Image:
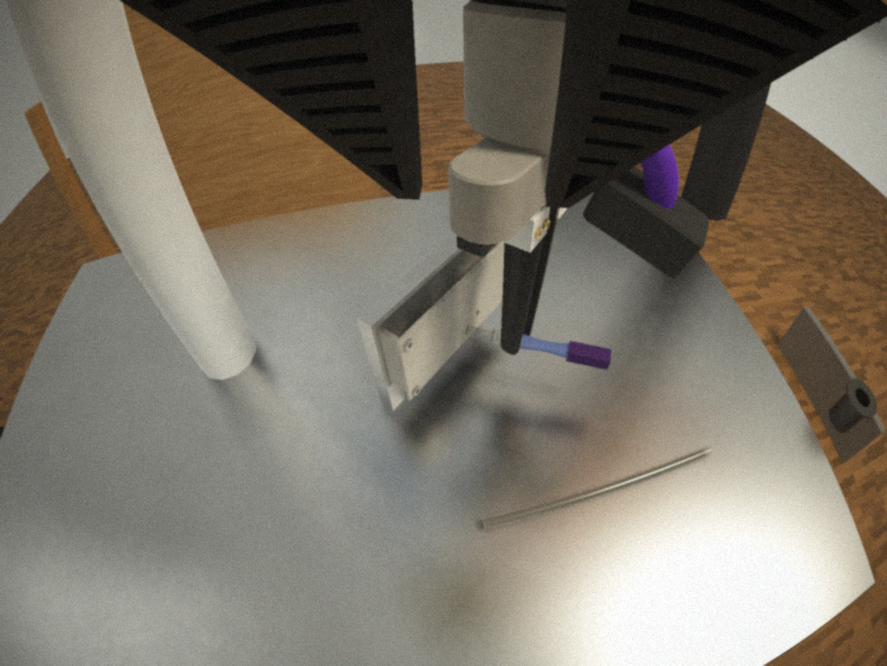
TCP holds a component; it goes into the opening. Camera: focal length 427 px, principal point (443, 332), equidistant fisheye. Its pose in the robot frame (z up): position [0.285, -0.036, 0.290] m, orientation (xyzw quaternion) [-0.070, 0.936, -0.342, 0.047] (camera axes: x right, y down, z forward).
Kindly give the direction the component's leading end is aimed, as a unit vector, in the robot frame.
[0.99, -0.12, 0.01]
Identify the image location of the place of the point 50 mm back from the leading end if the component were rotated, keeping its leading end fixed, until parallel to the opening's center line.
(535, 367)
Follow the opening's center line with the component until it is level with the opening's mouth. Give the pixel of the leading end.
(463, 328)
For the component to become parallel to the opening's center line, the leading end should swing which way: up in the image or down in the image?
Up
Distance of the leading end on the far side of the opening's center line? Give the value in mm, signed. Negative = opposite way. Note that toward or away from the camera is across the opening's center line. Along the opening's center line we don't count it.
-8.5
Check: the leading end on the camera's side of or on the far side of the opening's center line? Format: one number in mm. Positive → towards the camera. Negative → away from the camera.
8.5
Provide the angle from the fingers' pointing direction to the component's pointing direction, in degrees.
91°
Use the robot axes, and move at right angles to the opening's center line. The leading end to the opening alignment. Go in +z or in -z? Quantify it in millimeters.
+z, 0.1 mm
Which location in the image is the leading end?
(466, 330)
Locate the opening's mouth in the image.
(476, 314)
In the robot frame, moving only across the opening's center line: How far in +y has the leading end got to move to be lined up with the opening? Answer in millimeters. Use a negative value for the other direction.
-12.8
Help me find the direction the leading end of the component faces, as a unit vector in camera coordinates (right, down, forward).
[-0.96, -0.20, 0.20]
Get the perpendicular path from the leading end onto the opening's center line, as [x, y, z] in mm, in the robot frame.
[-6.8, -12.8, 0.1]
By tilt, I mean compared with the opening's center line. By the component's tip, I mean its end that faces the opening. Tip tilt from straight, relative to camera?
13° toward the camera.
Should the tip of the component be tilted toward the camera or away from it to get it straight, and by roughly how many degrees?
Away from the camera, 13°
